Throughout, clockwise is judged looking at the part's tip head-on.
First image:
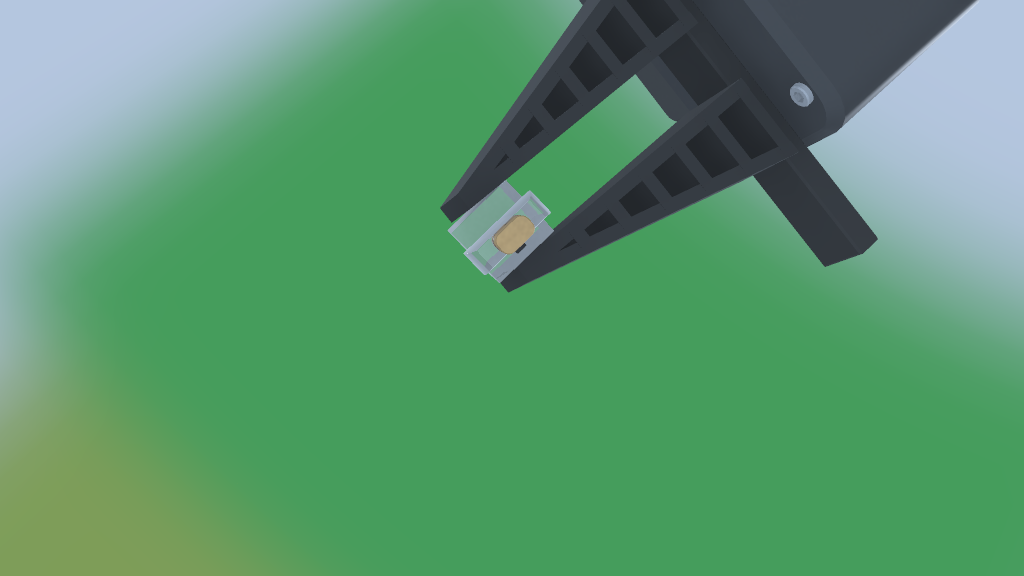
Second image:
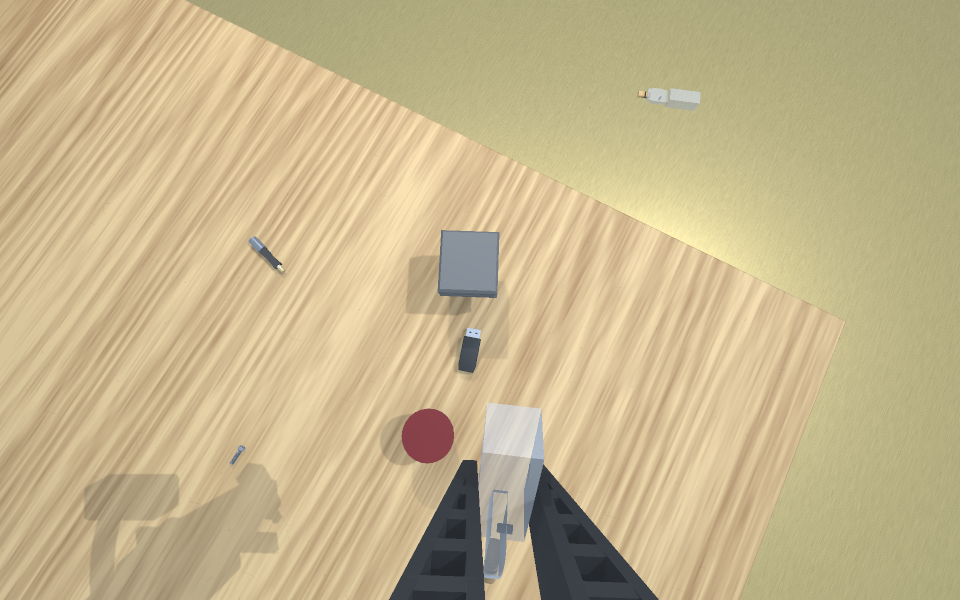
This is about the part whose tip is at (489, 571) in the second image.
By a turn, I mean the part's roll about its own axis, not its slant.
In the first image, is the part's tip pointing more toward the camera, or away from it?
toward
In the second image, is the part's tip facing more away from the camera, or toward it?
away
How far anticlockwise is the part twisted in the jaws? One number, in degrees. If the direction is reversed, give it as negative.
5
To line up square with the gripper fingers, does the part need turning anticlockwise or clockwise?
clockwise
